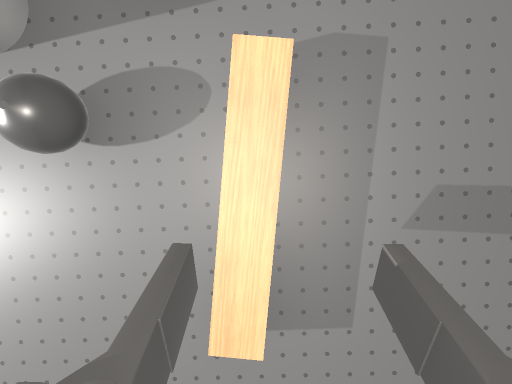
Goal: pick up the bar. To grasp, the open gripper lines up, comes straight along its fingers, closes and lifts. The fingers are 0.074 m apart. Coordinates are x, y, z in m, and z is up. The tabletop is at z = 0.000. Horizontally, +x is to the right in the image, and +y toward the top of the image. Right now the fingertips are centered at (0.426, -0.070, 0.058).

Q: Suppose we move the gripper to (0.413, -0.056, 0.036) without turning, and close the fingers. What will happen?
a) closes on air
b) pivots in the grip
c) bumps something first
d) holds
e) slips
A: a

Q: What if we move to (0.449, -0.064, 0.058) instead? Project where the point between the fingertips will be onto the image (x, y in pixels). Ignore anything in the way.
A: (342, 251)
